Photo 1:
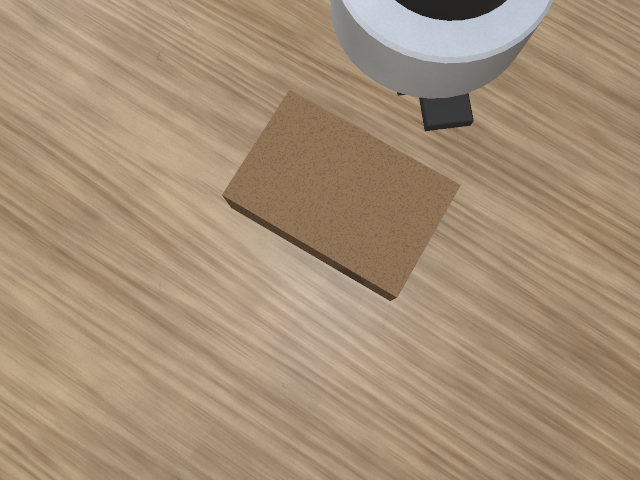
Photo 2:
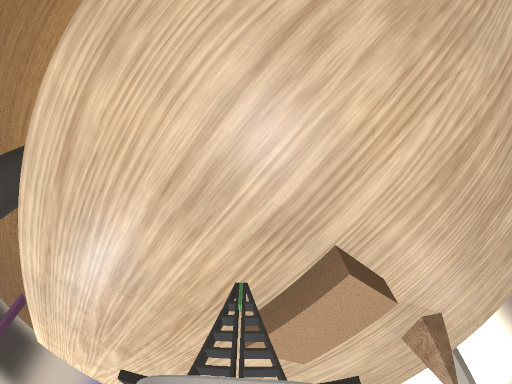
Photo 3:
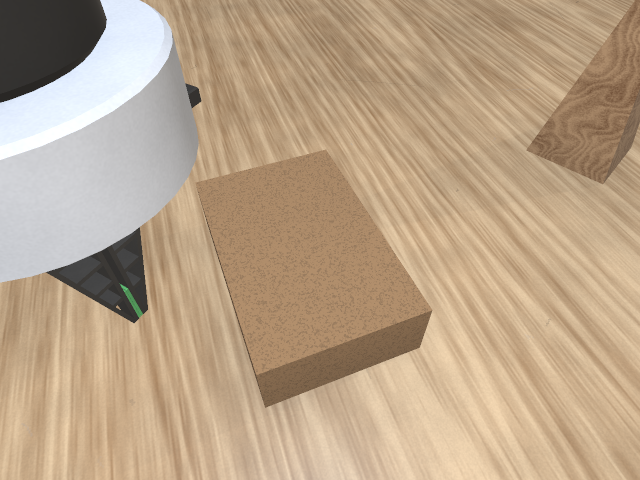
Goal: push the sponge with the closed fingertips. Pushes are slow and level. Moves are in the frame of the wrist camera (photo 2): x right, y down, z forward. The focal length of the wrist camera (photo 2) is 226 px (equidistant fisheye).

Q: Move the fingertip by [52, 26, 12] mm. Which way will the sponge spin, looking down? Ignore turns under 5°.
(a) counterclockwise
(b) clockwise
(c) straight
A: b

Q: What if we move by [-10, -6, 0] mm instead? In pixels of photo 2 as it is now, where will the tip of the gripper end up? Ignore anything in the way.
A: [225, 277]

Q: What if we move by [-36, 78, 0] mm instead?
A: [199, 367]

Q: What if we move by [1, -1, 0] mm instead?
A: [243, 284]
